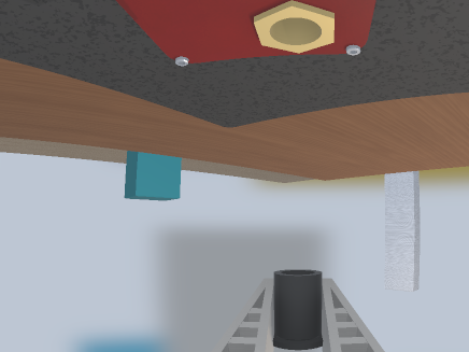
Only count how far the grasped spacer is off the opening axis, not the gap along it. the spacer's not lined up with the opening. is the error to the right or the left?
to the right
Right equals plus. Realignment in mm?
-1.0 mm
